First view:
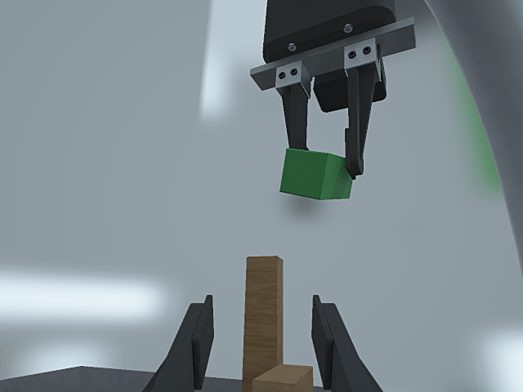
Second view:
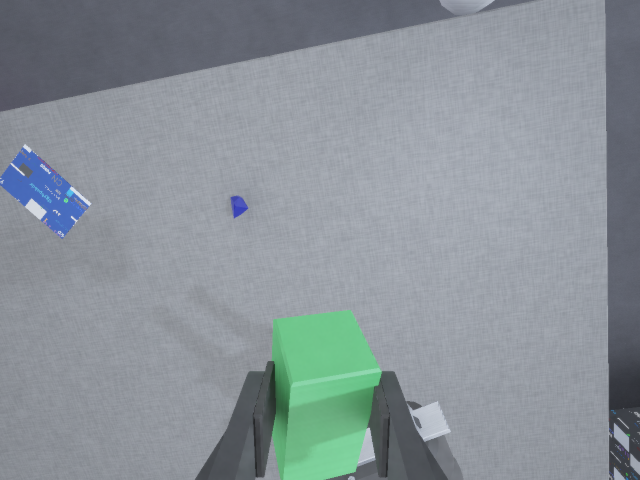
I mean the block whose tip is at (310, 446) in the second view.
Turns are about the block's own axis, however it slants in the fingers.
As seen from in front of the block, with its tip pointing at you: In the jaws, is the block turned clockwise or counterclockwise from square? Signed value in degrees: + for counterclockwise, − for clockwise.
-16

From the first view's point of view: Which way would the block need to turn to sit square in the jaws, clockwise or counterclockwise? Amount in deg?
16 degrees counterclockwise

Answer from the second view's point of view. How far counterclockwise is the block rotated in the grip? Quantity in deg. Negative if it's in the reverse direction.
16
